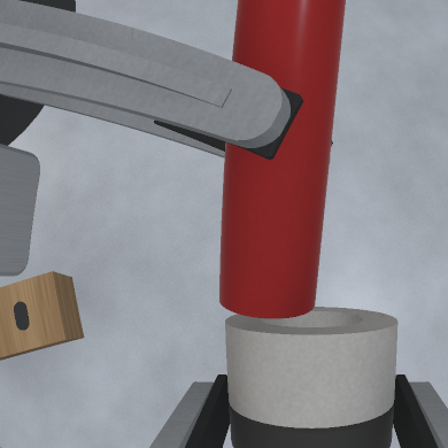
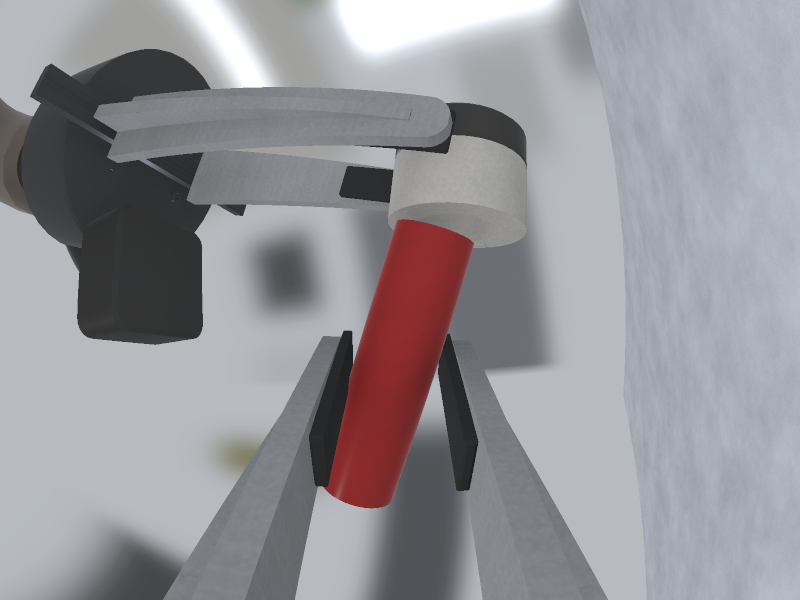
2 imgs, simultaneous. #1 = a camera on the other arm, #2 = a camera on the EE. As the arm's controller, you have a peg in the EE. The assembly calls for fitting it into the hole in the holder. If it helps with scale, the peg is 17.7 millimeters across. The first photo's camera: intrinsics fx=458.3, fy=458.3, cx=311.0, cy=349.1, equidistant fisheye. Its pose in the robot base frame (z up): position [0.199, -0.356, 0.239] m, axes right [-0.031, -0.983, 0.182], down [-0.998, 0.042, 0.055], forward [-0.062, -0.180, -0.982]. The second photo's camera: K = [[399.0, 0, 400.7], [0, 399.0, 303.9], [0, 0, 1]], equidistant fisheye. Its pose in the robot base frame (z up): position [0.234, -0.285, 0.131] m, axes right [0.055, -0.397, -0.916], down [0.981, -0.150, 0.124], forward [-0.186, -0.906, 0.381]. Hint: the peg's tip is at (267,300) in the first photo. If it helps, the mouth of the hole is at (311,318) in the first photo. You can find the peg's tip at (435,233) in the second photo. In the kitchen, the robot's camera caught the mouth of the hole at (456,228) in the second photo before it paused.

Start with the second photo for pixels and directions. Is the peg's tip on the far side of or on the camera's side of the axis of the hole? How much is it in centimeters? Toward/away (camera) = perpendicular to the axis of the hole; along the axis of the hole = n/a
Camera's side, 0.76 cm
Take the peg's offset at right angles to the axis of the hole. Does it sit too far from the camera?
No.
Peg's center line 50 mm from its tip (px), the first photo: (289,22)
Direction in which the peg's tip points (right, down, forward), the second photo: [0.29, -0.96, -0.02]
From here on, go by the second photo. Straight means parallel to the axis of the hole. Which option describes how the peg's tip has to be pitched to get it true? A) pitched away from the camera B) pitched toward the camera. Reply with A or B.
A
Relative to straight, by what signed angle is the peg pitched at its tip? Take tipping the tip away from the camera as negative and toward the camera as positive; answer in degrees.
+7°
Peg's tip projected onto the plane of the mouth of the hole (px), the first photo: (267,321)
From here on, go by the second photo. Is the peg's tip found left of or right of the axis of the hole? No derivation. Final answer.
Left
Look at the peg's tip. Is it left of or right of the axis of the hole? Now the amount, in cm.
Left, 0.49 cm
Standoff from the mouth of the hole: 0.40 cm
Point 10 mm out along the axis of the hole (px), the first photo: (311,266)
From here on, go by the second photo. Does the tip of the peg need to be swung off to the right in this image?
No.
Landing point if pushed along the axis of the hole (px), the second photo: (436,216)
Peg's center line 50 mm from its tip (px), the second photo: (370,445)
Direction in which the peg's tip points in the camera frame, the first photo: [-0.09, 0.90, 0.43]
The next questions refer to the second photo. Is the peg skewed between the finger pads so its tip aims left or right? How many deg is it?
Right, 15 degrees
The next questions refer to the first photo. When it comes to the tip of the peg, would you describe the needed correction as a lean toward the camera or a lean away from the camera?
Toward
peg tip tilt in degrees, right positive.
-5
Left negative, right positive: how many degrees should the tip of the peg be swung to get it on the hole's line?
5°
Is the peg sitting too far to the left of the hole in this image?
Yes
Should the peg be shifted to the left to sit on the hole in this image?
No
